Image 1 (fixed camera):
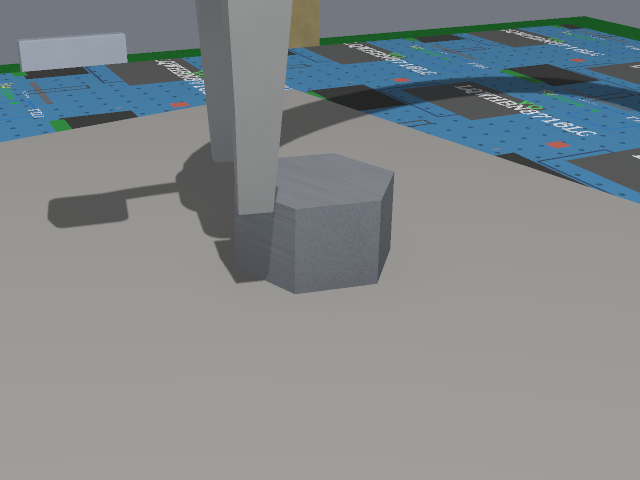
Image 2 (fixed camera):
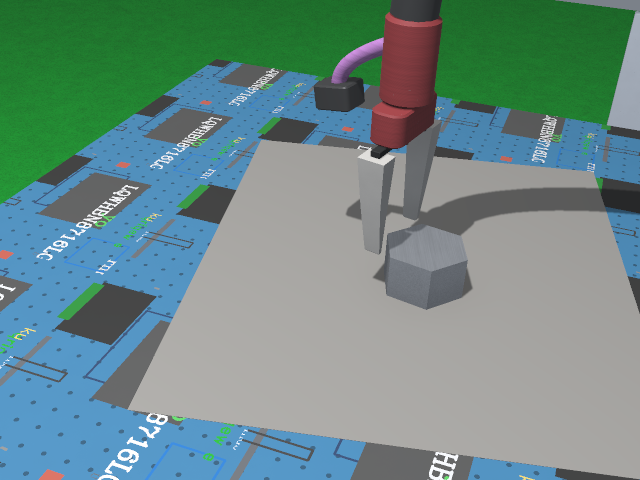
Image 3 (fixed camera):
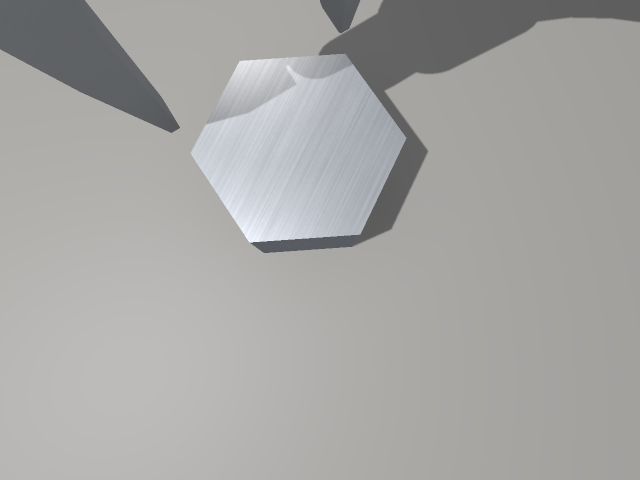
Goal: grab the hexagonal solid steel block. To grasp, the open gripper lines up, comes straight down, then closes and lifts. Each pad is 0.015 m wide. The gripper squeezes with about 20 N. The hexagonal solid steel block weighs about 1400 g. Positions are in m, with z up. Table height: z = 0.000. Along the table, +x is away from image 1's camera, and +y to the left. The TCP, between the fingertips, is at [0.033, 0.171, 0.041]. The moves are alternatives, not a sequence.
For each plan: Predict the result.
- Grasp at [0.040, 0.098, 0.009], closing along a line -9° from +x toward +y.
It slips out of the fingers as they lift.
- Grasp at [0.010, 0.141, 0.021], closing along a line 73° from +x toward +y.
A finger hits the hexagonal solid steel block on the way in.
